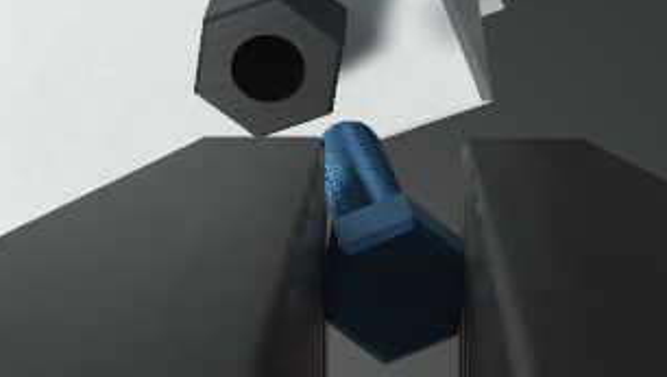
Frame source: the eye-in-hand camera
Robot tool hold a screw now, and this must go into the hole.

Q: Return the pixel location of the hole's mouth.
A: (268, 68)
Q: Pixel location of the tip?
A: (348, 150)
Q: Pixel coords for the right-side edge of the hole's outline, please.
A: (305, 73)
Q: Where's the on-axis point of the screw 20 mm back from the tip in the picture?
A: (388, 260)
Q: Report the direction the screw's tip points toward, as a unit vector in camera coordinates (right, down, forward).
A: [-0.14, -0.12, 0.98]
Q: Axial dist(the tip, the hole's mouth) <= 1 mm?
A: No
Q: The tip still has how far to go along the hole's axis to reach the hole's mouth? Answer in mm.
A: 5.8 mm
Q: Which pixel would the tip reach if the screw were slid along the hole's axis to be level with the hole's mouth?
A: (351, 114)
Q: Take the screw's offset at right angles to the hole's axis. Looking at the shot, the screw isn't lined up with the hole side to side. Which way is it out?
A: Right
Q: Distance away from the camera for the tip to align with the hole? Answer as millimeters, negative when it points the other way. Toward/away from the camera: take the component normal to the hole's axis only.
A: -3.0
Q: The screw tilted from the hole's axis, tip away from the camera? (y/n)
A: Yes
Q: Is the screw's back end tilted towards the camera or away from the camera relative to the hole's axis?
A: Towards
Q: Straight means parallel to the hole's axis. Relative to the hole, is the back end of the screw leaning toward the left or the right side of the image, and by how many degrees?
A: Toward the right side, 7 degrees
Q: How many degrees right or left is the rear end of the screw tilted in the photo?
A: 7° right.
